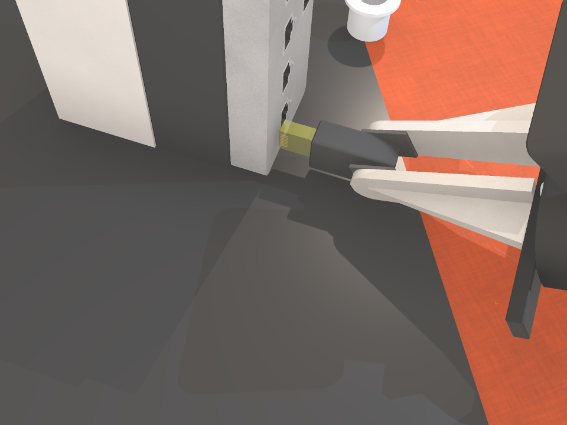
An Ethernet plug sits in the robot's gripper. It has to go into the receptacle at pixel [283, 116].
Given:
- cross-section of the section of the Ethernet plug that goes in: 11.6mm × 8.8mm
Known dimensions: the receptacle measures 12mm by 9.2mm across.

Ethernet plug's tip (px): [281, 133]
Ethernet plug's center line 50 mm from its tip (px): [393, 166]
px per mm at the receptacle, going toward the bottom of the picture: 2.3
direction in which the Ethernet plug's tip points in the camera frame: [-0.94, -0.29, 0.15]
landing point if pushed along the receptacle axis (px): [277, 132]

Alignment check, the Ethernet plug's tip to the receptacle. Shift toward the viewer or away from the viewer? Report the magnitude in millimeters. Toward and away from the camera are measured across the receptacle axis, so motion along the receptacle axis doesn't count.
Hard to tell from this view: somewhere between 0.0 mm and 10.0 mm away. A closer look or another angle would help.
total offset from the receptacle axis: 8.5 mm
